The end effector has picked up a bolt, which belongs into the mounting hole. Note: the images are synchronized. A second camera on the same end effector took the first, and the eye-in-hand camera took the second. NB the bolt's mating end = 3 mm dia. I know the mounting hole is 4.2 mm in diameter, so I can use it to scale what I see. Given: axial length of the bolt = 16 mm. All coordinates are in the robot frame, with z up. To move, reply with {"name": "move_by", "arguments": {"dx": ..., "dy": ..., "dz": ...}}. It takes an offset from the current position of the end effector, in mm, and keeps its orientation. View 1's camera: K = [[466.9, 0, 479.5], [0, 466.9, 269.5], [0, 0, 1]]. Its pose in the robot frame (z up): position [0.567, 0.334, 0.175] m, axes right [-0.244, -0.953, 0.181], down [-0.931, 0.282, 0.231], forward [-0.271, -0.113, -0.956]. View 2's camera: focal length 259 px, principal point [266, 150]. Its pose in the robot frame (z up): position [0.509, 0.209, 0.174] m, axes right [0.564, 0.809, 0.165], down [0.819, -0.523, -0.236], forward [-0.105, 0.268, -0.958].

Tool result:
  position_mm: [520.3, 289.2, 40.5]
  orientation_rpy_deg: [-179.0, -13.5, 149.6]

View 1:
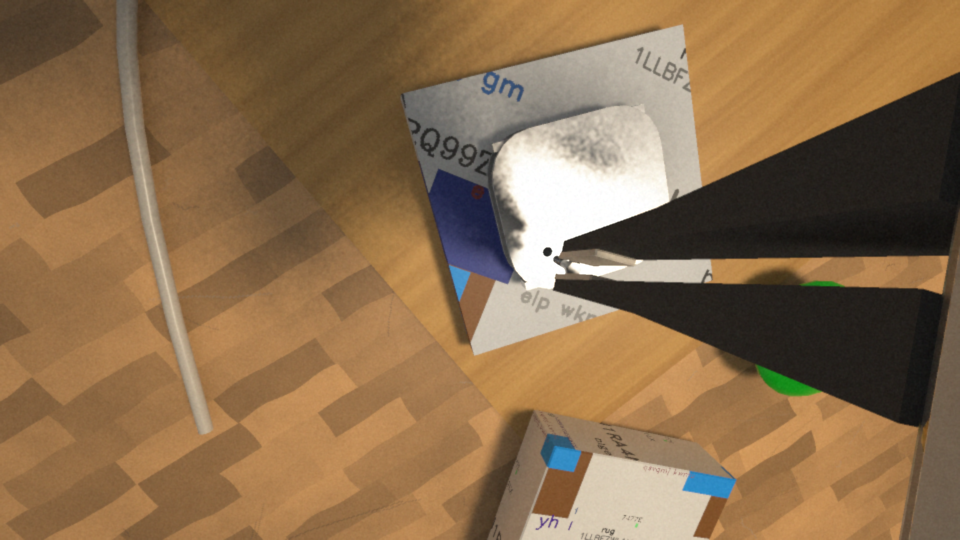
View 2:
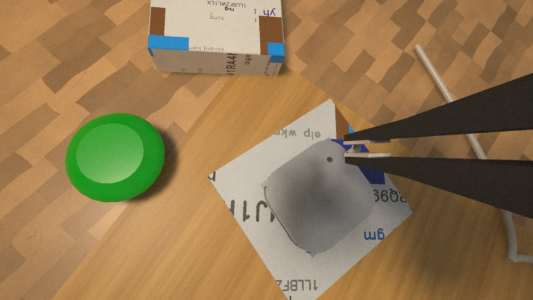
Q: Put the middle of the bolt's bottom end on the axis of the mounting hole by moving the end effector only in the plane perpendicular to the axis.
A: {"name": "move_by", "arguments": {"dx": -1.4, "dy": -2.1, "dz": 0.0}}

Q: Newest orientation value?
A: [-179.0, -13.5, 149.6]
